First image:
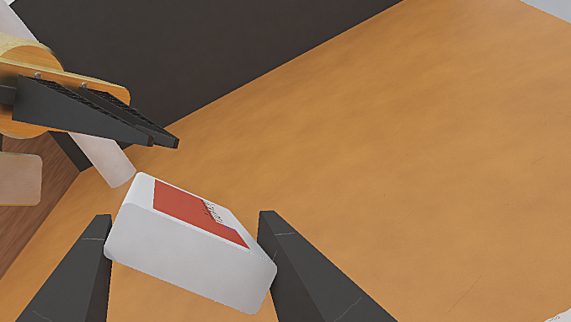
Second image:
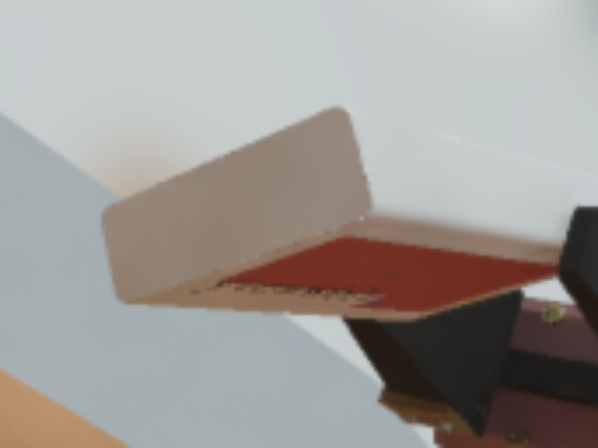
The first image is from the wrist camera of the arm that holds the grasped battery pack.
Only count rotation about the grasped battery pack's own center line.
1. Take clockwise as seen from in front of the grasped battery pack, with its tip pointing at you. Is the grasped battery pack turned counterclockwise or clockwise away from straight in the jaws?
counterclockwise

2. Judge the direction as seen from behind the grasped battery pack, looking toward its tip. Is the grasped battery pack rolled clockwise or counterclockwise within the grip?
clockwise

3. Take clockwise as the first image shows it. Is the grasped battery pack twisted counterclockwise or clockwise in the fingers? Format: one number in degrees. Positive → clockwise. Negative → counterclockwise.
25
